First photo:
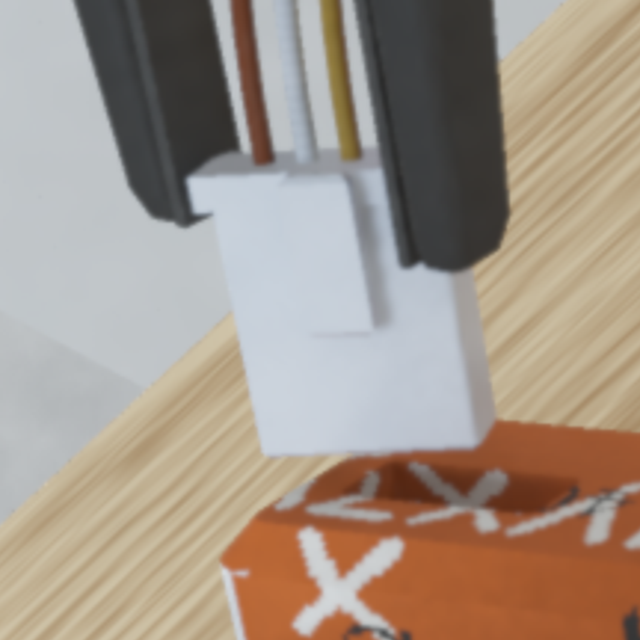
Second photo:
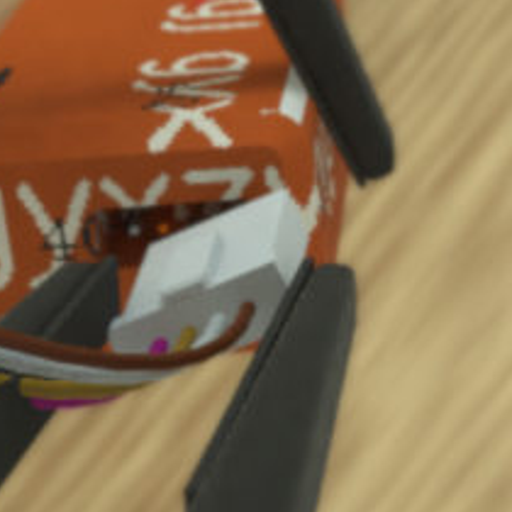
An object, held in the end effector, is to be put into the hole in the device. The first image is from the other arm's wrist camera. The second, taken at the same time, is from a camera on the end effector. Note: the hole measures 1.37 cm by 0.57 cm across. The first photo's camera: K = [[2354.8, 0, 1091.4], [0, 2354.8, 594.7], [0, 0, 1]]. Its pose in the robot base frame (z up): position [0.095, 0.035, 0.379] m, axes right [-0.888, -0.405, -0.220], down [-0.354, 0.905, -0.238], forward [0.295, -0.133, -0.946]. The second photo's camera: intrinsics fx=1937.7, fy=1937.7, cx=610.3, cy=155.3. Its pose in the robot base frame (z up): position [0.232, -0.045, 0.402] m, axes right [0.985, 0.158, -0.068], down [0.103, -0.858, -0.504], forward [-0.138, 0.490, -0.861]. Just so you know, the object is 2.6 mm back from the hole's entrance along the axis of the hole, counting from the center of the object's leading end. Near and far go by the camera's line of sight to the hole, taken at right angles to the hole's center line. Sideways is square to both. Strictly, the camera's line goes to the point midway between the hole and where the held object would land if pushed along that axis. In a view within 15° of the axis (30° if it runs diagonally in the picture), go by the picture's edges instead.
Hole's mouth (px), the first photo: (460, 486)
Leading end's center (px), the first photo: (382, 439)
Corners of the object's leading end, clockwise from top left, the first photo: (286, 429), (499, 419), (480, 449), (261, 459)
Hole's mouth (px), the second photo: (175, 234)
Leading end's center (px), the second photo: (229, 240)
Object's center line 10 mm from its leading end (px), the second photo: (215, 288)
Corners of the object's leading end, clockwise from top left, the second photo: (146, 245), (284, 186), (310, 235), (174, 294)
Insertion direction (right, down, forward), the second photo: [-0.07, -0.35, 0.93]
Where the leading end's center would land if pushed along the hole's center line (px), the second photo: (232, 228)
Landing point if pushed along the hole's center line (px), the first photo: (389, 480)

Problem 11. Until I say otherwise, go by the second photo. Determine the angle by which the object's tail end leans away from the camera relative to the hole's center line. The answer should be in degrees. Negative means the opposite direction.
0

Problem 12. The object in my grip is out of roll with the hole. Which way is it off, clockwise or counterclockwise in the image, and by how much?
Counterclockwise, by 20°.

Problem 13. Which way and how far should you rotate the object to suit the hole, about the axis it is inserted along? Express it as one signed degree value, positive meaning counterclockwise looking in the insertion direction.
-20°

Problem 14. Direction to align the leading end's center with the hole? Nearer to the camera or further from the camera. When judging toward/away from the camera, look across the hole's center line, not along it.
Further

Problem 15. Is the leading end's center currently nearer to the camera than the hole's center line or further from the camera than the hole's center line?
Nearer

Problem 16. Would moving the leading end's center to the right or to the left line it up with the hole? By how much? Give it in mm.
5 mm left

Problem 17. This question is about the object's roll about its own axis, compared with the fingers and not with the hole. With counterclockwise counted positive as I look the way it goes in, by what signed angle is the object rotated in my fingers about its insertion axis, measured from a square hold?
23°

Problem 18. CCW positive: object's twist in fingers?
+23°

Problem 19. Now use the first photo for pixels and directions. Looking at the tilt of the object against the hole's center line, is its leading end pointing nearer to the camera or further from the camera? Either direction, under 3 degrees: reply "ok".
ok
